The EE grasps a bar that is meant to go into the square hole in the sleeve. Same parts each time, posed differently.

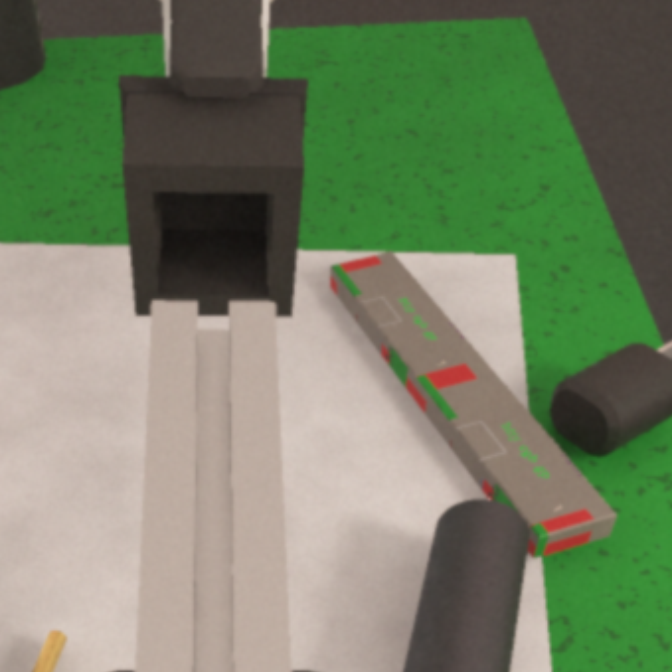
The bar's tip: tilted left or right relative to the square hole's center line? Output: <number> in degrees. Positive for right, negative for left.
0
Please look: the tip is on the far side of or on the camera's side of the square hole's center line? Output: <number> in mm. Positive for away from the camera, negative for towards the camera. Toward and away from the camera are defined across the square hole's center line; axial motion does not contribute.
0.0
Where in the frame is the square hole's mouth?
[213, 246]
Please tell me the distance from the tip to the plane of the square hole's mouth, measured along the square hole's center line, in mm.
27.2 mm

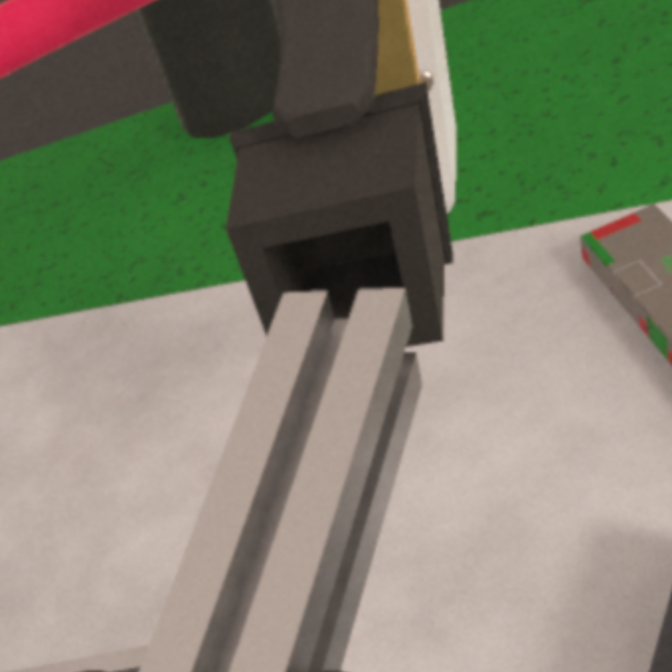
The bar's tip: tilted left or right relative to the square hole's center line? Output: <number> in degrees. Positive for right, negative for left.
+11
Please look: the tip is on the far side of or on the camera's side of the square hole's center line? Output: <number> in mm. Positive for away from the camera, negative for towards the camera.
-0.9
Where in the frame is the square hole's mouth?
[339, 287]
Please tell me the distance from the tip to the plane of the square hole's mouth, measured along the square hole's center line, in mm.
13.4 mm

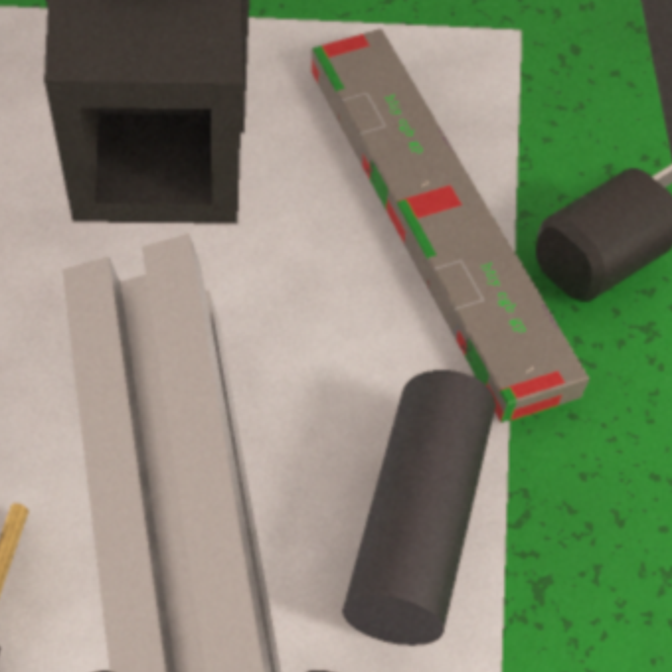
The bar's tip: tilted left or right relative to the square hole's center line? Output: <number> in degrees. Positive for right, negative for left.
-8
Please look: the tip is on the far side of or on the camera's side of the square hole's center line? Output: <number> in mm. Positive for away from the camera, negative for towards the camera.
-6.1
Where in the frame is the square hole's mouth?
[149, 159]
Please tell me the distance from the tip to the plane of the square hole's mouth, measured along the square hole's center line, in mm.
31.4 mm

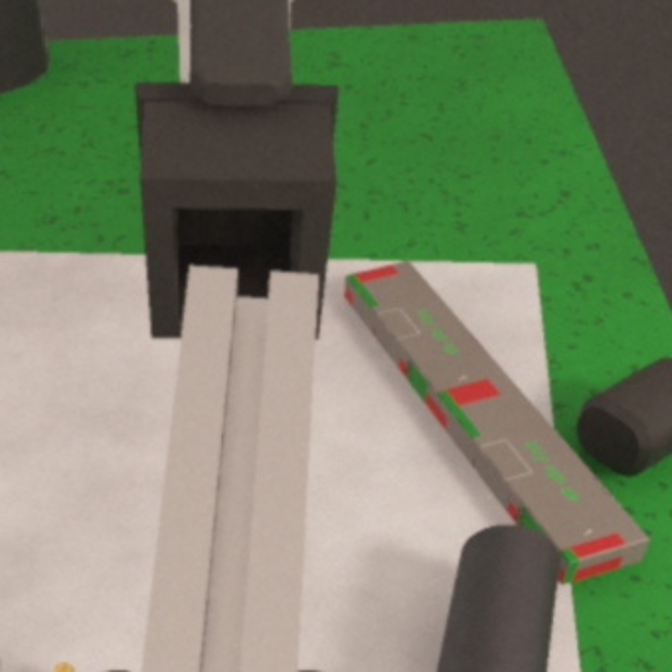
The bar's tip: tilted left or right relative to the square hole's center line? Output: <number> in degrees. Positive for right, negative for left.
+5
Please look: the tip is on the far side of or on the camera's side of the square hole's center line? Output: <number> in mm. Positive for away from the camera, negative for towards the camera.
-0.3
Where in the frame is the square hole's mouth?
[236, 266]
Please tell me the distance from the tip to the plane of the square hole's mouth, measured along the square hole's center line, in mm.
13.6 mm

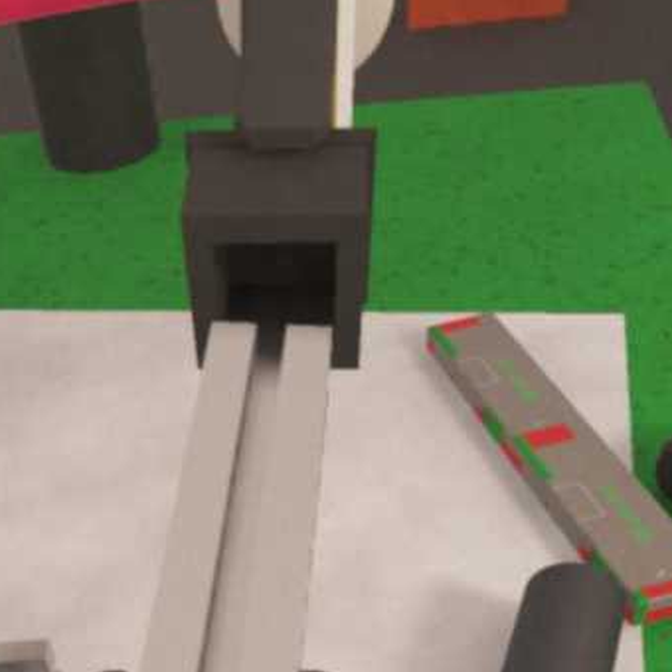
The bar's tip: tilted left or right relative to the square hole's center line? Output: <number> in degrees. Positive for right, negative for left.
+2
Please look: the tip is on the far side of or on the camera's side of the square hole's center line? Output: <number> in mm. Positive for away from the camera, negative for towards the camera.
+4.7
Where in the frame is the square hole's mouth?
[275, 298]
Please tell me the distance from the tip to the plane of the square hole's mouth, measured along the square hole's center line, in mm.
14.6 mm

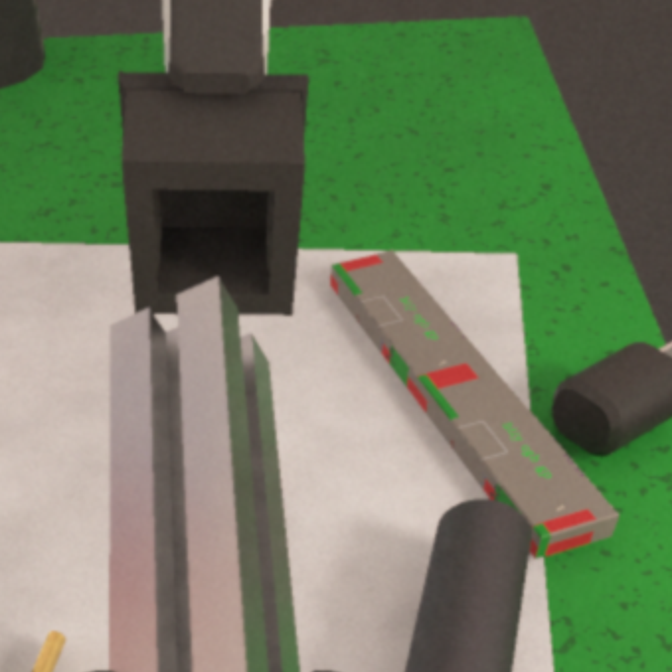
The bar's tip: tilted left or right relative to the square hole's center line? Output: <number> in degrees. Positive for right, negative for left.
-3
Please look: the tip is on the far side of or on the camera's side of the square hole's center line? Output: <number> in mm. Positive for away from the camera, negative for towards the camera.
-0.1
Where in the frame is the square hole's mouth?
[213, 244]
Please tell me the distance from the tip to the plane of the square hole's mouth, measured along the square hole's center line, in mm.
26.3 mm

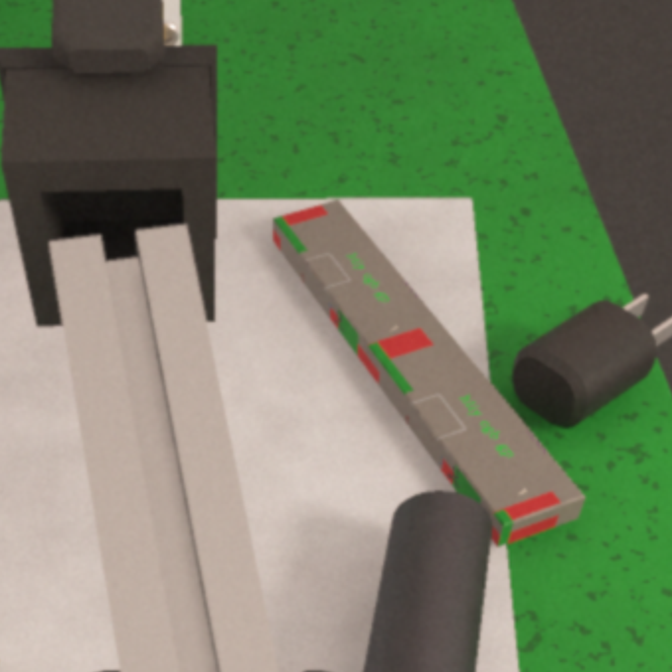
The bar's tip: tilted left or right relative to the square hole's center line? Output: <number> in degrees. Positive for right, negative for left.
-8
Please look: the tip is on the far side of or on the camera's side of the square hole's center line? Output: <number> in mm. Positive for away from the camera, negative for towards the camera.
-2.0
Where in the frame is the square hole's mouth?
[118, 249]
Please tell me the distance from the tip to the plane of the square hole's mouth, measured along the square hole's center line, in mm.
8.8 mm

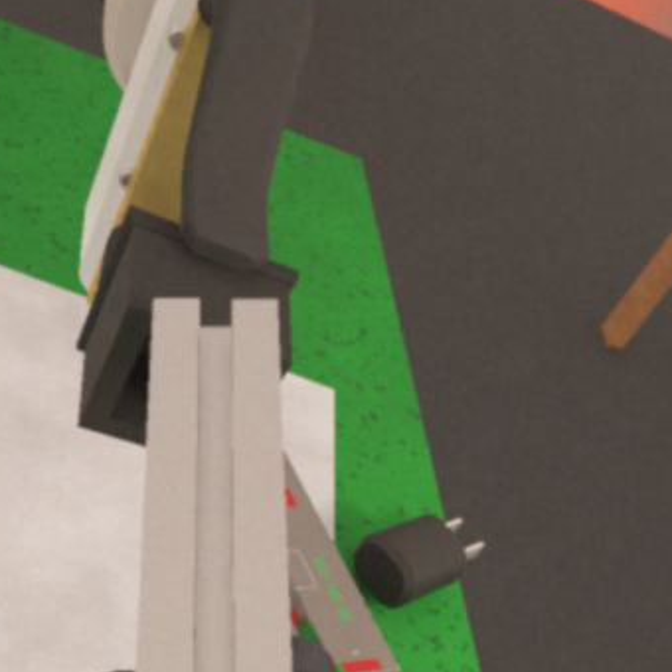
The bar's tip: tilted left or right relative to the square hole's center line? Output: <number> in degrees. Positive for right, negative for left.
0
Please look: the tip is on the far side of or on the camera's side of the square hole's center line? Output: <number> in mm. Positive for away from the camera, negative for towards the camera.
-16.4
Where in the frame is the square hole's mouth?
[181, 396]
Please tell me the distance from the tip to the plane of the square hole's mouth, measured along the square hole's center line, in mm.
5.3 mm
